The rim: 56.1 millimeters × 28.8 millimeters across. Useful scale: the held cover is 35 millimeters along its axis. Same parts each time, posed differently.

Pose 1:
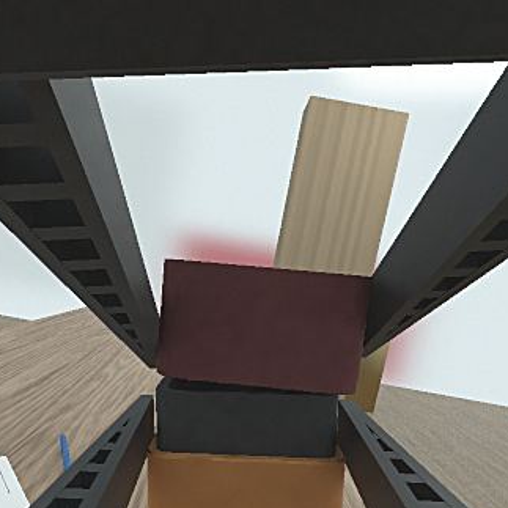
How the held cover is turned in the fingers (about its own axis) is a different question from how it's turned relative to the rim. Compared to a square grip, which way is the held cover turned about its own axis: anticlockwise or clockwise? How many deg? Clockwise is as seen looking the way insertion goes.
4.6° clockwise

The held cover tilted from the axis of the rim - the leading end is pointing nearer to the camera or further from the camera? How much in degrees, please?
0.5° nearer

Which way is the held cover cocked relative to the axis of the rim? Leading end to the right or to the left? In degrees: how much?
4.3° left

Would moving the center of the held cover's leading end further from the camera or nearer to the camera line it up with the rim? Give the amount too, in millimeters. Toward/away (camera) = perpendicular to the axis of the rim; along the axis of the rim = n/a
0.4 mm nearer

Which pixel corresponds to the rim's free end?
(245, 381)

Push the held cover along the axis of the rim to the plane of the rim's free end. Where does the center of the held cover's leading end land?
(253, 381)

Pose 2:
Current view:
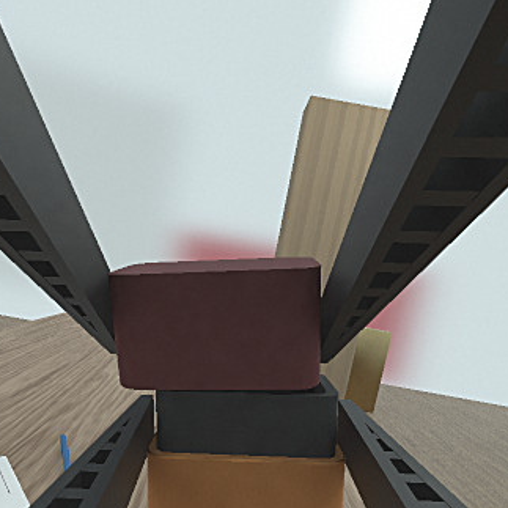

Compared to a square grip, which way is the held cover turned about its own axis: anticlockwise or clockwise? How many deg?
2.8° clockwise

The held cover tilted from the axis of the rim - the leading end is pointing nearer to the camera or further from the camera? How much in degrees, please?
6.9° further

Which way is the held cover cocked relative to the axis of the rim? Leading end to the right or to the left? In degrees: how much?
3.3° right

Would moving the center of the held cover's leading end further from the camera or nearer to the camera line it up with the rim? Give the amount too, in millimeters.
0.5 mm further

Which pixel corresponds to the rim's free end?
(245, 381)

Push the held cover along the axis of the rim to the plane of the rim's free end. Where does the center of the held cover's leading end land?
(220, 380)

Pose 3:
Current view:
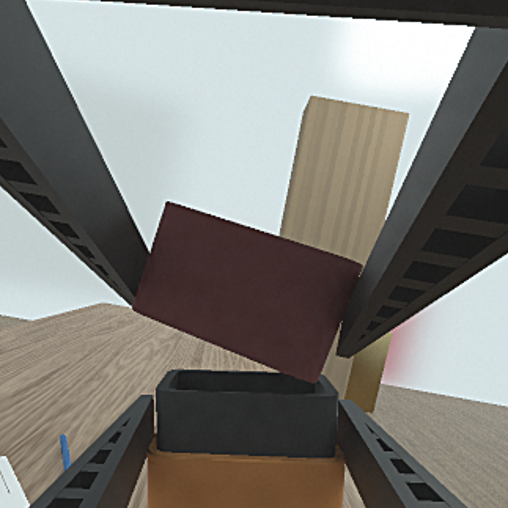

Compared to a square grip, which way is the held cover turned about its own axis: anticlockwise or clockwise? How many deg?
5.1° clockwise

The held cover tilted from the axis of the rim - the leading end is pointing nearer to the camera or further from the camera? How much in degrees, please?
0.2° further

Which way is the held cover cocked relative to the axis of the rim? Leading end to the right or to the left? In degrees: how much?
18.5° left

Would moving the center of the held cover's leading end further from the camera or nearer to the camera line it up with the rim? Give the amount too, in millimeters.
1.1 mm further

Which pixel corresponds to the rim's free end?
(245, 381)

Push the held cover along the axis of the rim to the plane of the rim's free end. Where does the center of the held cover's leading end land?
(228, 381)

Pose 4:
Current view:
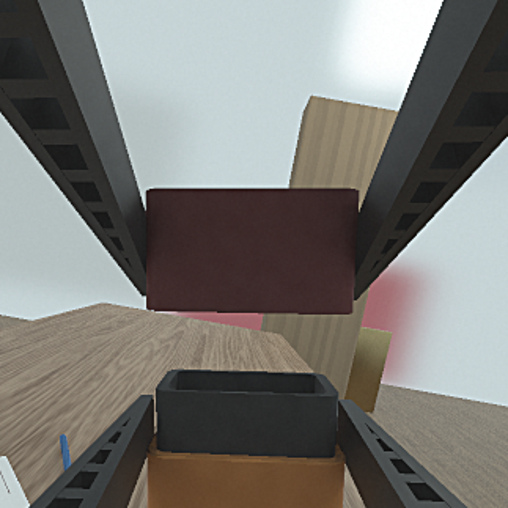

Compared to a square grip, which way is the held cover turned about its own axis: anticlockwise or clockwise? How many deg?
0.0°

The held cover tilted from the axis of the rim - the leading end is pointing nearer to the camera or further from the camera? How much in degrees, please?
0.0°

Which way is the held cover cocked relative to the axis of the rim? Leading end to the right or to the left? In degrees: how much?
0.0°

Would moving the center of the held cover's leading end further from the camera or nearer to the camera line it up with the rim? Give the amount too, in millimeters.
0.0 mm

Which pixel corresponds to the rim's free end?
(245, 381)

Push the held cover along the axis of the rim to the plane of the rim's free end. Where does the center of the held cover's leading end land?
(245, 381)

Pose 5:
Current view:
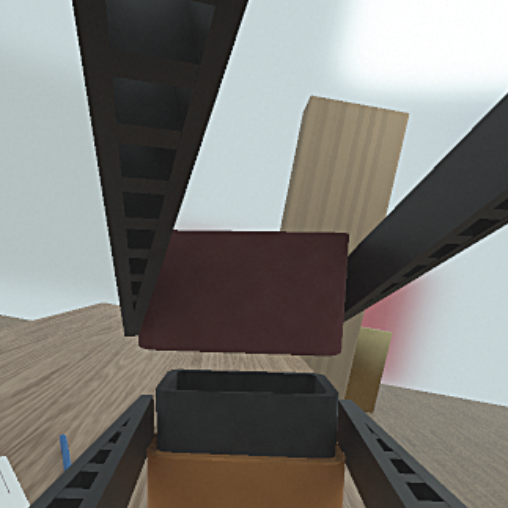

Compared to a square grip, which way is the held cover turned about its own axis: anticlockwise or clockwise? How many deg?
23.1° clockwise

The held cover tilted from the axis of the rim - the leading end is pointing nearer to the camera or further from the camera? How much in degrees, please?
1.3° further

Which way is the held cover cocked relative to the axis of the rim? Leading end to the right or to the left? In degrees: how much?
0.4° left

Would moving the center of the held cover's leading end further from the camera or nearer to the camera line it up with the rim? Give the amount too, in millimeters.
0.0 mm

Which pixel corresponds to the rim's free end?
(245, 381)

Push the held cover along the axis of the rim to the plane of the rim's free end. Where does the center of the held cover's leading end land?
(238, 380)
